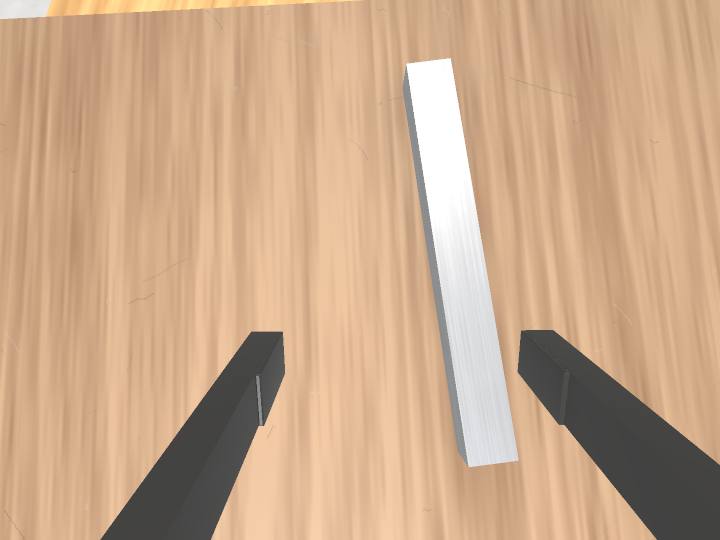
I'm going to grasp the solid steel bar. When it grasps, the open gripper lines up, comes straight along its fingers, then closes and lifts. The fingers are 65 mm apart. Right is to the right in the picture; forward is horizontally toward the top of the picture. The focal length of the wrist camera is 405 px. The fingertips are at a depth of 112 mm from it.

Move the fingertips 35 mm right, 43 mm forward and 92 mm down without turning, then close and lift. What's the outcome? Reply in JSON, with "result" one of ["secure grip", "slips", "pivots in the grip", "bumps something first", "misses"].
{"result": "secure grip"}

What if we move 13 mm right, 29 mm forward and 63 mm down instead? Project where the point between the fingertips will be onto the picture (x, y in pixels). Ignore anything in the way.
(417, 273)

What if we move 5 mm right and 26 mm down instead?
(408, 345)

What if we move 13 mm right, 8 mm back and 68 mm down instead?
(416, 357)

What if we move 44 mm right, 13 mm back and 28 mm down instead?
(525, 383)

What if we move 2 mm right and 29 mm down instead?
(400, 345)

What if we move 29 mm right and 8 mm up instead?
(518, 355)

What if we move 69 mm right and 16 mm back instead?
(658, 411)
